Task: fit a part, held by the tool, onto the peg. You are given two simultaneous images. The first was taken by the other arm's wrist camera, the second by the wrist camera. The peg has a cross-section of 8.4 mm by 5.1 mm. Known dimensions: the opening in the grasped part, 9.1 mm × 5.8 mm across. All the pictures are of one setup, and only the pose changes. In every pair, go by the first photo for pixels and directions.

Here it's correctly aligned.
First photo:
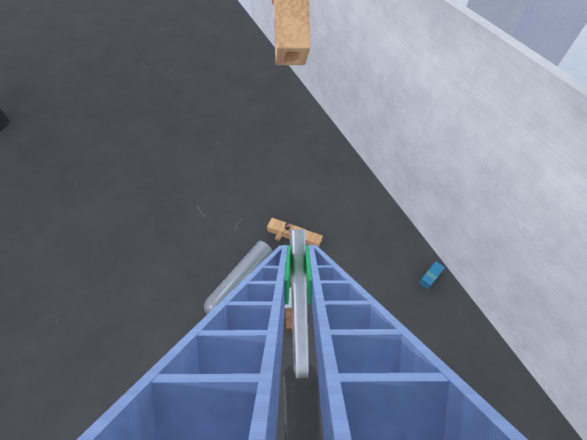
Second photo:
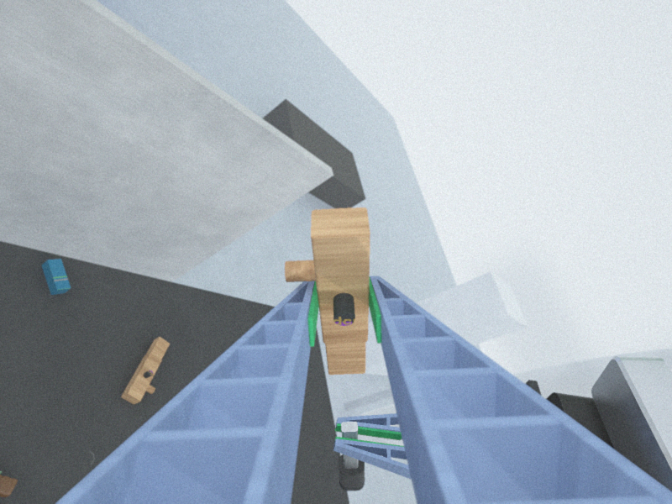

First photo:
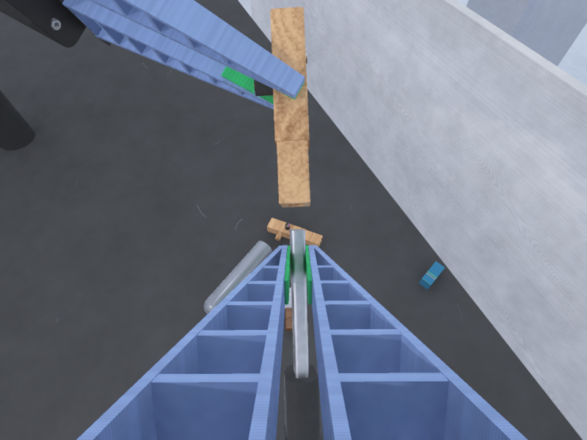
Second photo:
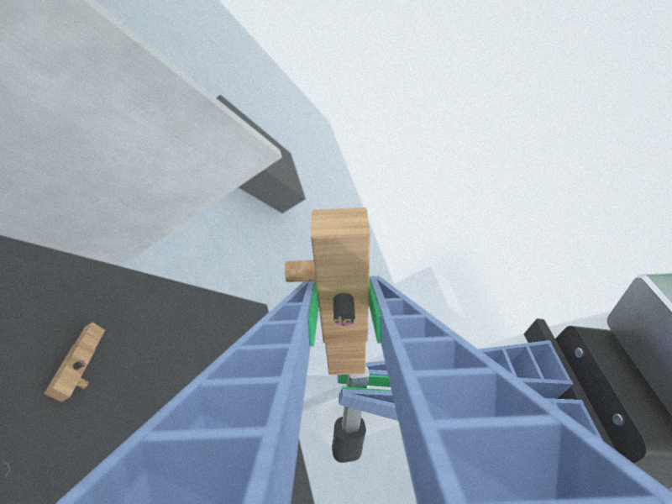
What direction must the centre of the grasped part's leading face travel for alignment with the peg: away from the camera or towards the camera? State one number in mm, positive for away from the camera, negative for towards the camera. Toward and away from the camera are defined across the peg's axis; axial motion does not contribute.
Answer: -6.0
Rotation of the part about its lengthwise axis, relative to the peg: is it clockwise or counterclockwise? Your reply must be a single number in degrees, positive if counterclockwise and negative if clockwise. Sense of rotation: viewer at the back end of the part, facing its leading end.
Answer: -7
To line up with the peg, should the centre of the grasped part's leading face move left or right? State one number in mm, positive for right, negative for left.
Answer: 0.4
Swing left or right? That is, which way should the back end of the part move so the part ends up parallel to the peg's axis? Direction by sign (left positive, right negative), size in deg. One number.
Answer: -1
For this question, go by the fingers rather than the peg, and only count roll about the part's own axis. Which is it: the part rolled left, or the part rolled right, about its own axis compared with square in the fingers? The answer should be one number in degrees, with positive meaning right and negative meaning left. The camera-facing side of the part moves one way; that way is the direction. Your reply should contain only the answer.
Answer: 0
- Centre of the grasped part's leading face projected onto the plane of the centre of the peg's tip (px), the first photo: (295, 228)
